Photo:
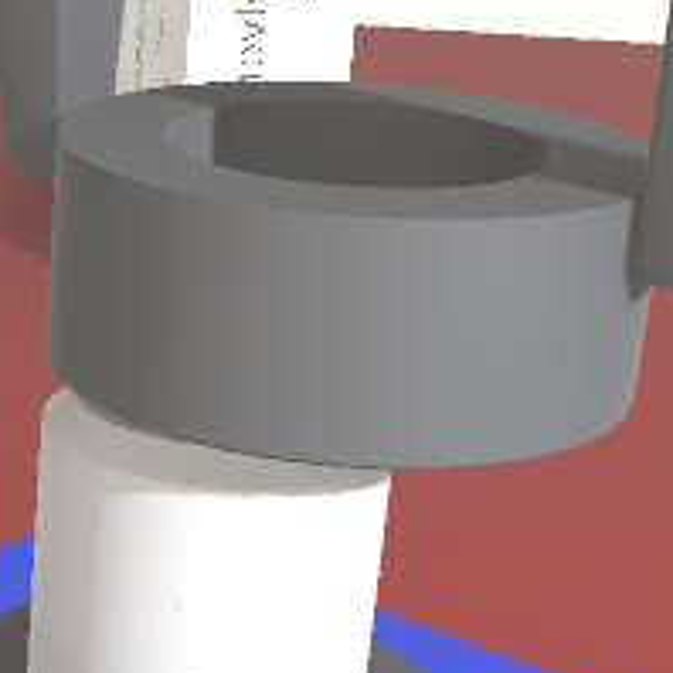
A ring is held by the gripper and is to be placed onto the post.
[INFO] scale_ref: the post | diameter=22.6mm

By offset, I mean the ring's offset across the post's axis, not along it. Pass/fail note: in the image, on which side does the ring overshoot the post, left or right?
Right
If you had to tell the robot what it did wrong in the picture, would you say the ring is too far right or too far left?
I'd say it's too far right.
